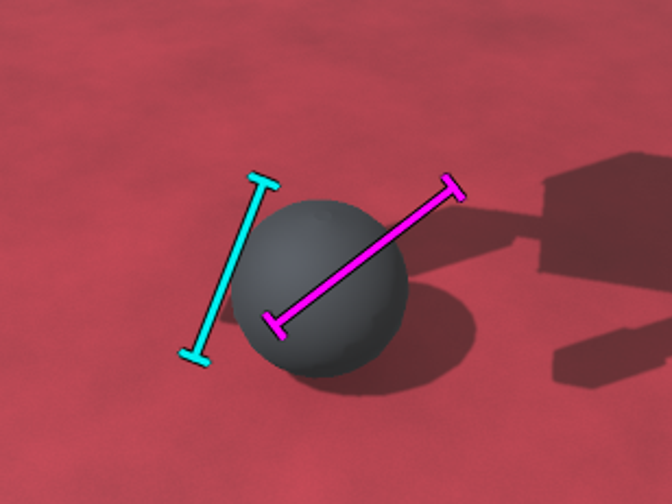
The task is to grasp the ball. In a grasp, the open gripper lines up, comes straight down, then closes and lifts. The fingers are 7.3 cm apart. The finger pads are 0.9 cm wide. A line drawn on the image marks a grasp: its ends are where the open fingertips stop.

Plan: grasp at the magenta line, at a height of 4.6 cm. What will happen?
The fingers miss it, and close on air.
